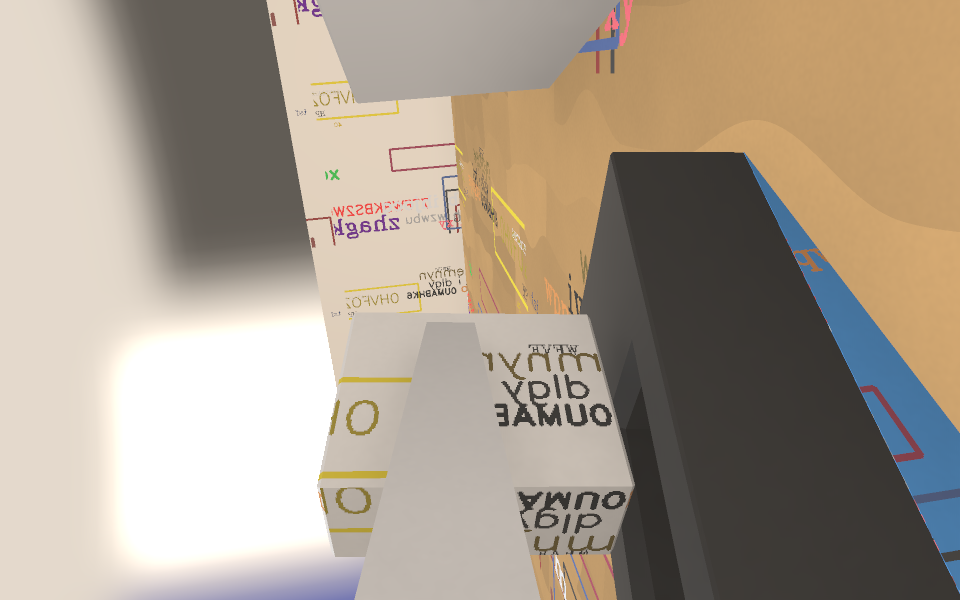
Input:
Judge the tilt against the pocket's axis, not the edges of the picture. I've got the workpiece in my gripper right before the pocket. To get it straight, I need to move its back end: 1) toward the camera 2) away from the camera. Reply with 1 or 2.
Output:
2
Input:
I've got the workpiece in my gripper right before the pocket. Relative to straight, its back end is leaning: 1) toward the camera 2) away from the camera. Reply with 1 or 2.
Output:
1
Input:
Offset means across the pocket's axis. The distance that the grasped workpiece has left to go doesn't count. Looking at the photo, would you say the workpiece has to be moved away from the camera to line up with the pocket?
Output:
No
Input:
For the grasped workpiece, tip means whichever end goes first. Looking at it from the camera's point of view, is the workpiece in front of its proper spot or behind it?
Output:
behind
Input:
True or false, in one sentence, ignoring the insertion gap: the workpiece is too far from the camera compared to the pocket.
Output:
True, it is too far from the camera.
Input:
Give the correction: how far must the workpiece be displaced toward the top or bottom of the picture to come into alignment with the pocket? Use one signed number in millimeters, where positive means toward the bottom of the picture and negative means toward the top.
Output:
+8.8 mm
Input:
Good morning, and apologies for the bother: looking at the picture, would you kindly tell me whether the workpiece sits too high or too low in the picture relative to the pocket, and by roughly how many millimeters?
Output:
Too high, by 8.8 mm
